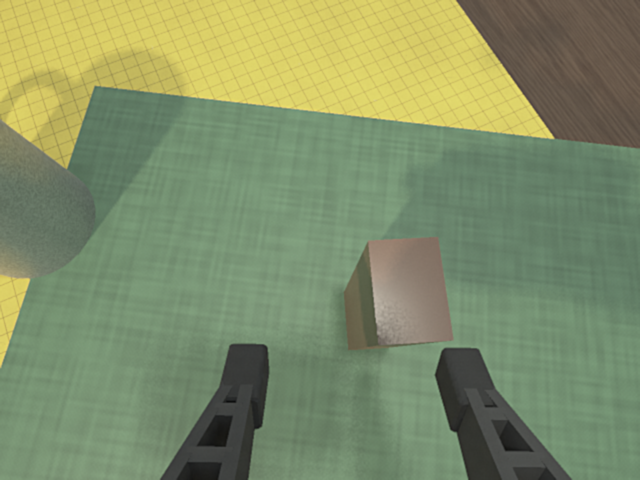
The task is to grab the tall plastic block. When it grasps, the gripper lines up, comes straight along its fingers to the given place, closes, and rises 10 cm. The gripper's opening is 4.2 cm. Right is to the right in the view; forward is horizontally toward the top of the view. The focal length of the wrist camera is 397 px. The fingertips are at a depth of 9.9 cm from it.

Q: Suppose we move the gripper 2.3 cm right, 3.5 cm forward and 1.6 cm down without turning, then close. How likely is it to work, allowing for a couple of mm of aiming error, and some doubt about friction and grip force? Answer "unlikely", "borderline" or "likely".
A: unlikely
